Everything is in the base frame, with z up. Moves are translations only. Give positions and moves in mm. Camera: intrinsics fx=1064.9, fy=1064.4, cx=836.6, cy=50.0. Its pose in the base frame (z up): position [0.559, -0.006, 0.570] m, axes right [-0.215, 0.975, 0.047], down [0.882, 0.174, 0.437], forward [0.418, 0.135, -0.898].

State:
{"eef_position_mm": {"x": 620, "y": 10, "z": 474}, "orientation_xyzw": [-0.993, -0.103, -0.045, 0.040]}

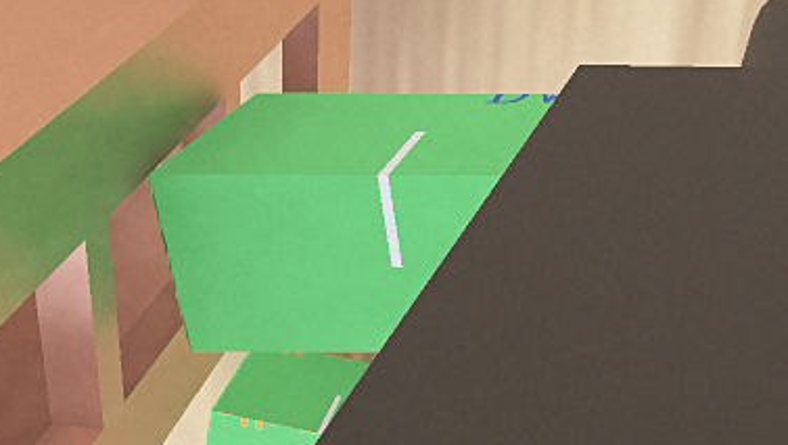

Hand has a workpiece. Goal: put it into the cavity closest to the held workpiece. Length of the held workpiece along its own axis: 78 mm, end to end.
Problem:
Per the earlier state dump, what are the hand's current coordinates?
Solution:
{"x": 620, "y": 10, "z": 474}

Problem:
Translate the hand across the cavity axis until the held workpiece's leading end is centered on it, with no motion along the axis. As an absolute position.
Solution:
{"x": 621, "y": 10, "z": 477}

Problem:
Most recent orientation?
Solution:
[-0.993, -0.103, -0.045, 0.040]
